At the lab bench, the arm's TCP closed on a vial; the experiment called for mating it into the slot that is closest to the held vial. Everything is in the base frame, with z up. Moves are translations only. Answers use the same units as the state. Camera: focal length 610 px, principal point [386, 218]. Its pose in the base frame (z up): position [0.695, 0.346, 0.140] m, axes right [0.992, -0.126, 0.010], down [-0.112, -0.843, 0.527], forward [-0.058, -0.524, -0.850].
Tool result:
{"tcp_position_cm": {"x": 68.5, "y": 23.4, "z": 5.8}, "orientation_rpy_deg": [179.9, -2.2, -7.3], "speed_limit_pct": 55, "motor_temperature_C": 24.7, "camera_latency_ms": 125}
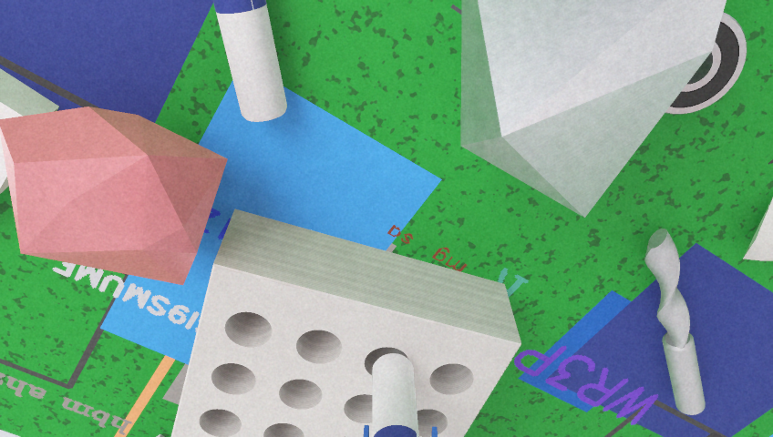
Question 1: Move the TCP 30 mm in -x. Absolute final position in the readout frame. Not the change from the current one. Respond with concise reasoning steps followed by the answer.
Now at {"x": 68.5, "y": 23.4, "z": 5.8}
Move by {"x": -3.0, "y": 0.0, "z": 0.0}
x: 68.5 - 3.0 = 65.5
y: 23.4 + 0.0 = 23.4
z: 5.8 + 0.0 = 5.8
Answer: {"x": 65.5, "y": 23.4, "z": 5.8}
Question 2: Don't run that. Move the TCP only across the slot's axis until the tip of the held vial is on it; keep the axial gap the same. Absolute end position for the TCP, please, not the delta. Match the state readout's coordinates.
{"x": 68.4, "y": 23.5, "z": 5.8}
